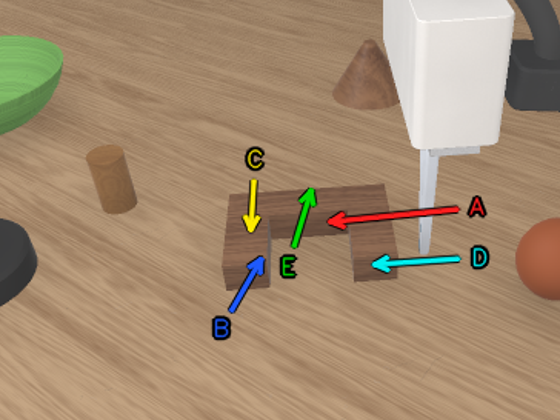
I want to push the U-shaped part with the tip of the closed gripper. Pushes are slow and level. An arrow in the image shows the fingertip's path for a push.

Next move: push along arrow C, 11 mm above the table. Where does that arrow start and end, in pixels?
From (253, 181) to (250, 229)

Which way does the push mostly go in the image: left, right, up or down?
down

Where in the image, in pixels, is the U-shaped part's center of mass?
(309, 228)

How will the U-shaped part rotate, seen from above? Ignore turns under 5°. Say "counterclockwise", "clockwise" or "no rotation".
counterclockwise
